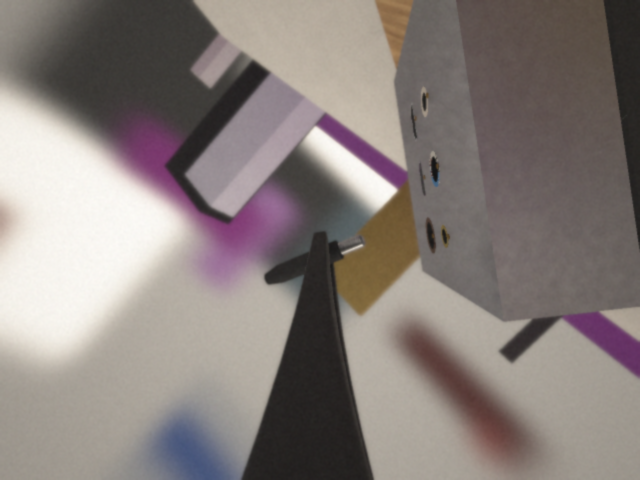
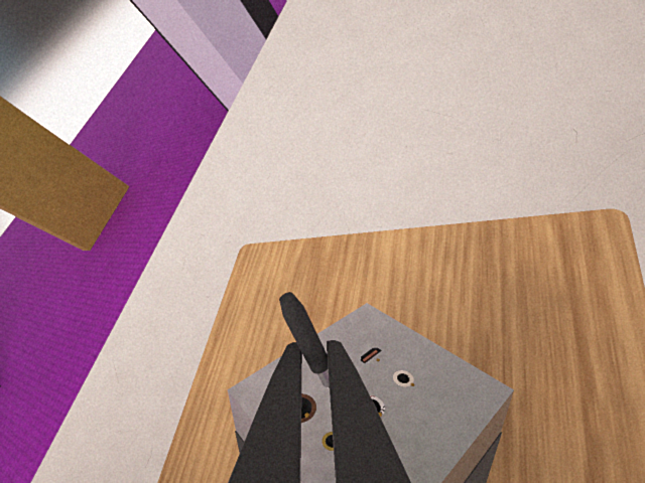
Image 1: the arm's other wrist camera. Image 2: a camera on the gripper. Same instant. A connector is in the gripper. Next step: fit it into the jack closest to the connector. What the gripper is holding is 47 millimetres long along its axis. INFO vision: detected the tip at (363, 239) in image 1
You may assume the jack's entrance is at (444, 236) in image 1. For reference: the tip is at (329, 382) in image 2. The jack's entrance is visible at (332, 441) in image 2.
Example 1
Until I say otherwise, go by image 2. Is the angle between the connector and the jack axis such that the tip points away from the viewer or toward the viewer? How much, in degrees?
1 degree away
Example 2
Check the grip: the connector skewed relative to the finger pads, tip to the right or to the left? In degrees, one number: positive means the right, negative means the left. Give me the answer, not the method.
18
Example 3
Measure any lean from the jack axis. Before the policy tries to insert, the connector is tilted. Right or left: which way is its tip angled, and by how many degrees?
Right, 18 degrees
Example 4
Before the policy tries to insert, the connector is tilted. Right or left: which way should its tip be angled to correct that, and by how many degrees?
Left, 18 degrees
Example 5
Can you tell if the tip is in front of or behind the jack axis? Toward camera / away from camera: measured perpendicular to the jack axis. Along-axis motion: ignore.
behind
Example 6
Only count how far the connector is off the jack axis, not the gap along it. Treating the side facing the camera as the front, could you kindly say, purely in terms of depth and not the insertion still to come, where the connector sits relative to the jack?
Behind it
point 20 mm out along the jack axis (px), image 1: (391, 244)
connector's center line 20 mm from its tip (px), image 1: (320, 257)
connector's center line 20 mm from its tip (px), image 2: (312, 349)
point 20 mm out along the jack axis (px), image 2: (331, 410)
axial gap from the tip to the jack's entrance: 30 mm
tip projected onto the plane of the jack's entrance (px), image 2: (330, 429)
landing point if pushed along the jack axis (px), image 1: (440, 227)
